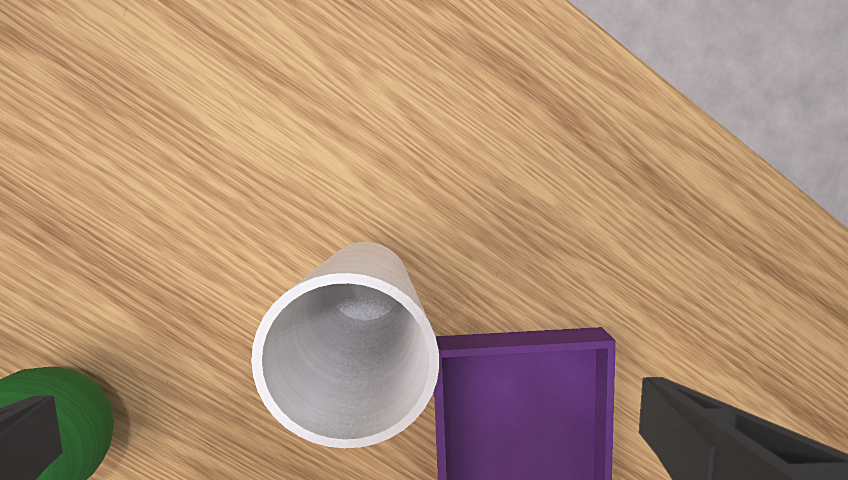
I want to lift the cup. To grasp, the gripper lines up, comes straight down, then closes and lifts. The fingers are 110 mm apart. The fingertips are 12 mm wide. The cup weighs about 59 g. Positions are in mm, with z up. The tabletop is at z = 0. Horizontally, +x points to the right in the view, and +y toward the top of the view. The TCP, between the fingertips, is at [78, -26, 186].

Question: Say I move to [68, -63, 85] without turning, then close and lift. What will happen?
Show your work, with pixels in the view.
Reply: Open fingertips: [211, 374] and [496, 365]
Their height above the table: 85 mm
Way in: clear.
The fingers overlap it by 19 mm from their tips.
Width at the pads: 62 mm
Once gripped, the pads press on it about 10° from head-on.
Weight: about 59 g
Center of mass: [358, 314], 11 mm horizontally from the middle of where it's gripped
The pads can hold that.
Answer: It's held firmly, and lifts cleanly.

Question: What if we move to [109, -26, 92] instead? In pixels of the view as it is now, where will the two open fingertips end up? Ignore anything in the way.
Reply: [312, 283] and [613, 276]

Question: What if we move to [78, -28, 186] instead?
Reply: [60, 435] and [639, 416]

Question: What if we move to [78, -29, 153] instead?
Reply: [144, 366] and [583, 353]

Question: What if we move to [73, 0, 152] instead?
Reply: [113, 249] and [567, 240]
